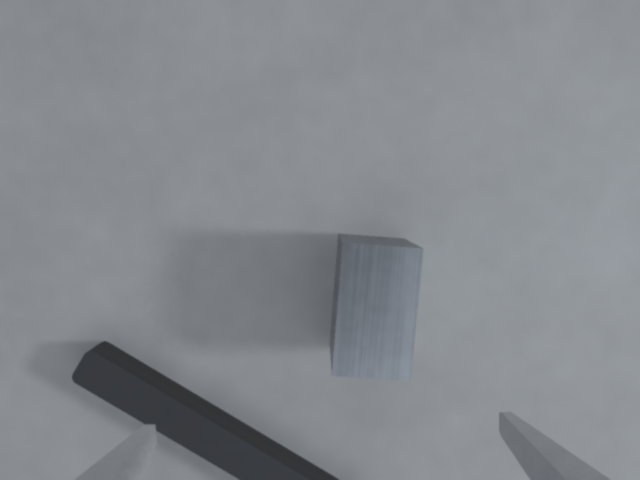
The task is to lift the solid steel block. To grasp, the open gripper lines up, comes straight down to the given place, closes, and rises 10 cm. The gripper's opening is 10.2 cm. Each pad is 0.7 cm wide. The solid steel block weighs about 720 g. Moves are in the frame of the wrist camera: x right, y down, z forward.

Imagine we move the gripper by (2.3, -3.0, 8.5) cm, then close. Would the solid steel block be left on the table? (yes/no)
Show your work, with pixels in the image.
Open fingertips: (265, 298) and (478, 290)
Their height above the table: 2.2 cm
Way in: clear.
The fingers overlap it by 2.3 cm from their tips.
Width at the pads: 3.5 cm
Once gripped, the pads press on it about 5° from head-on.
Weight: about 720 g
Center of mass: (371, 301), 0.3 cm horizontally from the middle of where it's gripped
The pads can hold that.
Answer: no

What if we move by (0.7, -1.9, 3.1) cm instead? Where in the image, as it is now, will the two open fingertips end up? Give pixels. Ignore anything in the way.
(204, 347) and (485, 336)

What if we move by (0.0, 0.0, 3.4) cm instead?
(188, 395) and (463, 385)

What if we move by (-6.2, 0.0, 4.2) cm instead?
(34, 388) and (297, 379)

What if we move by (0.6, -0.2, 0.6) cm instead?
(181, 418) and (511, 406)

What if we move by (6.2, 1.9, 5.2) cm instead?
(352, 428) and (602, 419)
